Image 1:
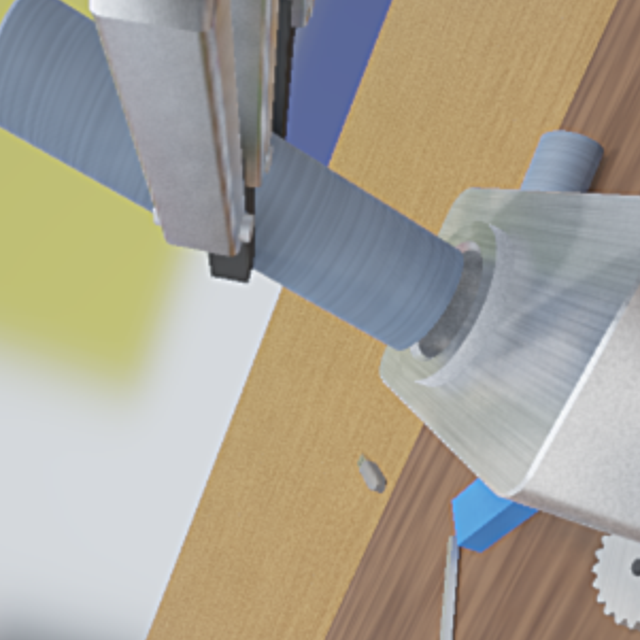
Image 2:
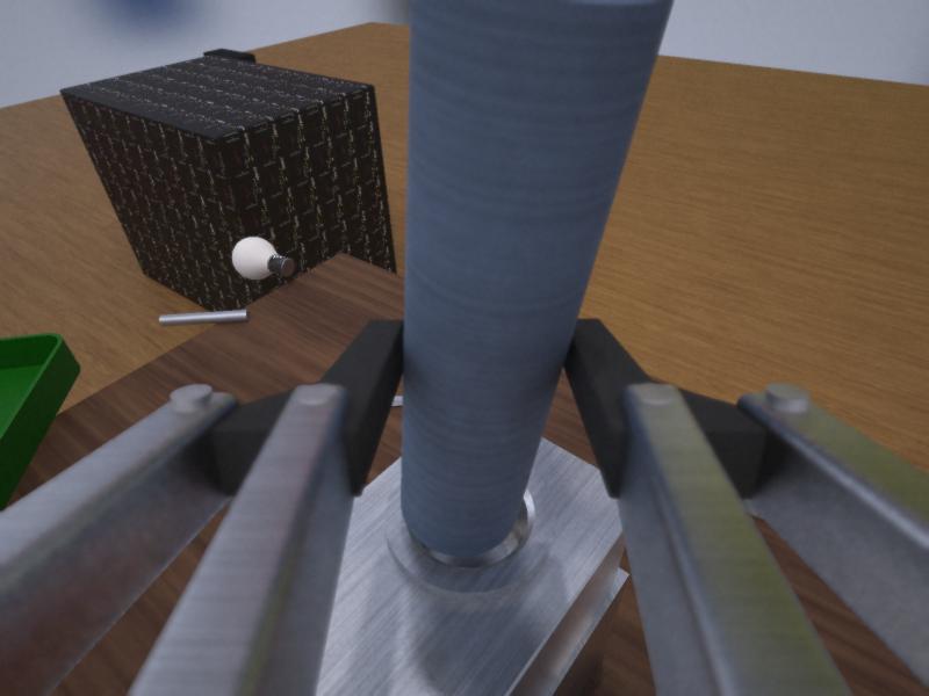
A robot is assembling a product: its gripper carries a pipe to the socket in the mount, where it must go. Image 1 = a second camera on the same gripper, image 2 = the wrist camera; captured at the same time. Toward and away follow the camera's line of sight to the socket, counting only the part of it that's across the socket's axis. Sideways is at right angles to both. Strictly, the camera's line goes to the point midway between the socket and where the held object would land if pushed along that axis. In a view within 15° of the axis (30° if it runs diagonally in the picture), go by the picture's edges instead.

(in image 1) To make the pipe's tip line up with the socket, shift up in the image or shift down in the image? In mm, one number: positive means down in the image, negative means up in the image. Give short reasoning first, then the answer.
Tip at (424, 299), socket at (443, 302)
Gap along the axis ≈ 5.8 mm
Pushed straight in, it lands at (444, 307)
Its miss has a component of 4.8 px down in the image
Scale that way ≈ 4.09 px/mm
Offset = 4.8 / 4.09 = 1.2 mm
Final answer: -1.2

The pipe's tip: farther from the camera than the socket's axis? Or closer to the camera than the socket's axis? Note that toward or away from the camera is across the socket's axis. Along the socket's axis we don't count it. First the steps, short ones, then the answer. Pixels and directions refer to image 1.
Image 1: tip at (424, 299), socket at (443, 302)
Image 2: tip at (459, 499), socket at (469, 509)
Let g be the gap along the axis, d the offset away from image 1's camera, and s the offset downward in image 1
s ≈ 1.2 mm
In image 1 it looks 4.4 mm out along the axis: 0.91 g + 0.4 d = 4.4
In image 2 it looks -2.4 mm across the axis (right is positive): 0.64 d - 0.77 s = -2.4
Solving: g = 5.8 mm, d = -2.3 mm
Final answer: closer

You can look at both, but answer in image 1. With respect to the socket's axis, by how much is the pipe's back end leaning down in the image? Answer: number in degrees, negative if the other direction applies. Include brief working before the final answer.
Tip at (424, 299)
50 mm back along its center line: (250, 196)
If it were straight, that would be at (239, 223)
The difference has a component of 29.7 px up in the image
At about 4.48 px/mm, that's 29.7 / 4.48 = 6.6 mm
Its back end leans asin(6.6 / 50) = 8° that way, so its tip points down in the image
Final answer: -8
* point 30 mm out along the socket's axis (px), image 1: (337, 258)
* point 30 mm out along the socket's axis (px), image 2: (467, 428)
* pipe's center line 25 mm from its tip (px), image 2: (469, 436)
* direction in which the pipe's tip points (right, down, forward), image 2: [-0.09, 0.72, 0.68]
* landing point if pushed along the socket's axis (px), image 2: (460, 513)

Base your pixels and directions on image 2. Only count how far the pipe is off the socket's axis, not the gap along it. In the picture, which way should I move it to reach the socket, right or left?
right

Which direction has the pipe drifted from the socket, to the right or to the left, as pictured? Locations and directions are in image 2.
It has drifted to the left.
